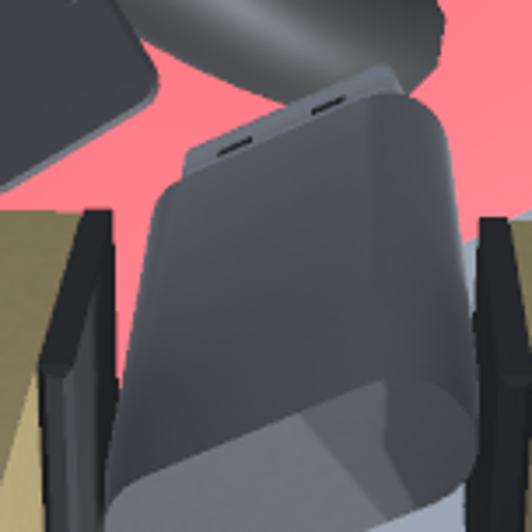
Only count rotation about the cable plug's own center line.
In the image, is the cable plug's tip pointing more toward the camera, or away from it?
away
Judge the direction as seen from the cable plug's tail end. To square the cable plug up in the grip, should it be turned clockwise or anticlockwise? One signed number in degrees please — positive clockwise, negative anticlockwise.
27
